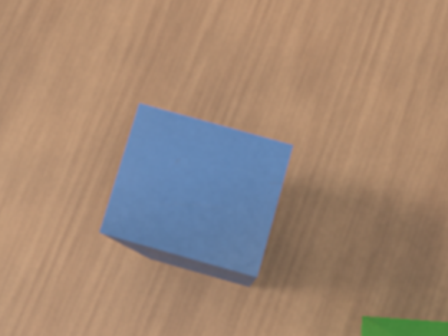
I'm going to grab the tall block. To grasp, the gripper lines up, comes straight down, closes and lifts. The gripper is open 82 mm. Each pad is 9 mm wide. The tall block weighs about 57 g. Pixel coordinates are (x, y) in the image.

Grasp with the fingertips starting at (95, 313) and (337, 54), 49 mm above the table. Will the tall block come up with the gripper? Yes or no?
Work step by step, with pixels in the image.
Way in: clear.
The fingers overlap it by 34 mm from their tips.
Width at the pads: 34 mm
Once gripped, the pads press on it head-on.
Weight: about 57 g
Center of mass: (205, 214), 2 mm horizontally from the middle of where it's gripped
The pads can hold that.
Answer: Yes
